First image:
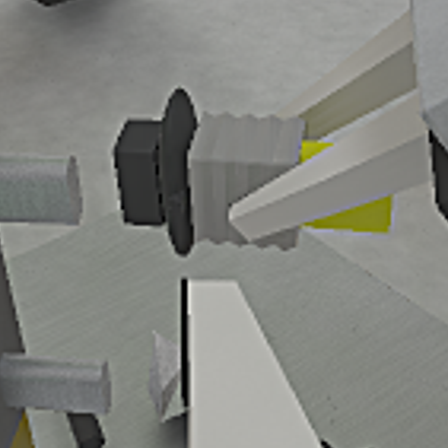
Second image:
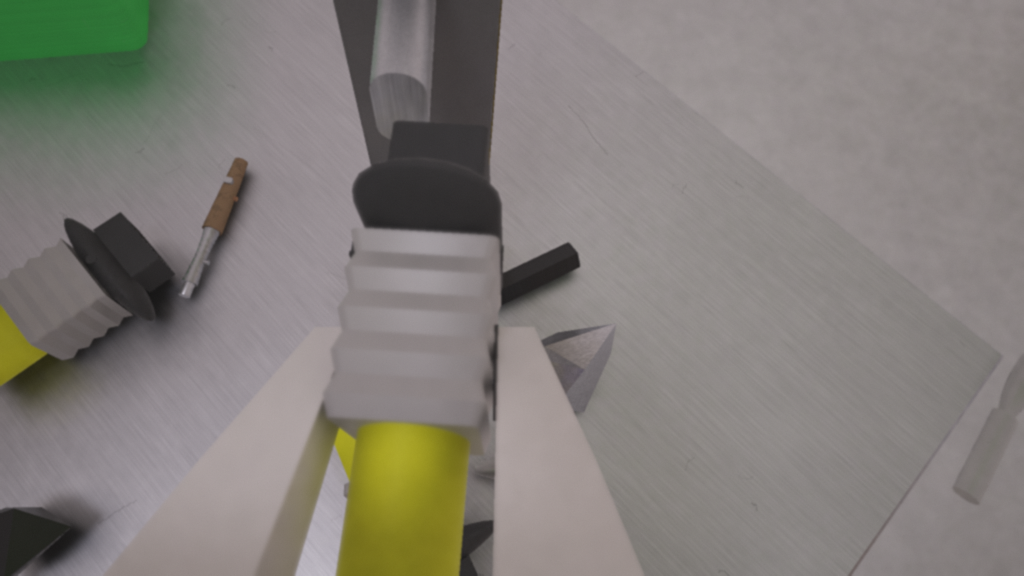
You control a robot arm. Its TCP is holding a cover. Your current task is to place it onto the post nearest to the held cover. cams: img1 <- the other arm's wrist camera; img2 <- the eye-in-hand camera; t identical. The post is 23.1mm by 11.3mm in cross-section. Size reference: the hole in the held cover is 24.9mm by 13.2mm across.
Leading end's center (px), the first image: (125, 171)
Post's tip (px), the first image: (74, 190)
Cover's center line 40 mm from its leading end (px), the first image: (253, 181)
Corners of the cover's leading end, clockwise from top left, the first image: (127, 116), (137, 191), (123, 225), (112, 149)
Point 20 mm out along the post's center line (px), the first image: (139, 193)
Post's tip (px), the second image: (400, 110)
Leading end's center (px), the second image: (446, 166)
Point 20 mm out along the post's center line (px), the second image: (394, 193)
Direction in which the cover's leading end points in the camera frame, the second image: [0.06, -0.92, 0.38]
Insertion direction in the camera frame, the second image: [0.00, -0.93, 0.38]
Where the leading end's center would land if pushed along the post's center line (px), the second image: (449, 109)
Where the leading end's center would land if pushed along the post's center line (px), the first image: (82, 170)

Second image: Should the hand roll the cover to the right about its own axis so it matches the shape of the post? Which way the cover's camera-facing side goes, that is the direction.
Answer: Yes

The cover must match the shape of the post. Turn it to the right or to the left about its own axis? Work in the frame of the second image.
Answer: Right

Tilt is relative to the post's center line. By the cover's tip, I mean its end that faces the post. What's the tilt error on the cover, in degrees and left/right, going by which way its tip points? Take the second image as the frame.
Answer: 4° right

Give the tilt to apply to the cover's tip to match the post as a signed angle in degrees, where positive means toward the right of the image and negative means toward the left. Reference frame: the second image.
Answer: -4°

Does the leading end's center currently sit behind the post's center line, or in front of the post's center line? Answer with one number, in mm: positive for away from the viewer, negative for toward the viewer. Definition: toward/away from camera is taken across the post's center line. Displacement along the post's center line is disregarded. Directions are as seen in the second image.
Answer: -1.7

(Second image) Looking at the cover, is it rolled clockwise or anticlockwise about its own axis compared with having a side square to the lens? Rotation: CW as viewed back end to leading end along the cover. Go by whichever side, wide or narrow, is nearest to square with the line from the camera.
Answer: Anticlockwise

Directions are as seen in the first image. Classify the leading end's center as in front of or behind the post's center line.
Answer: Behind

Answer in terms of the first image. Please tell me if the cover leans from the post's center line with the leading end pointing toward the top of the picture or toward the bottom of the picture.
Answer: Up

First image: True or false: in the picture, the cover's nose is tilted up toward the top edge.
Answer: True
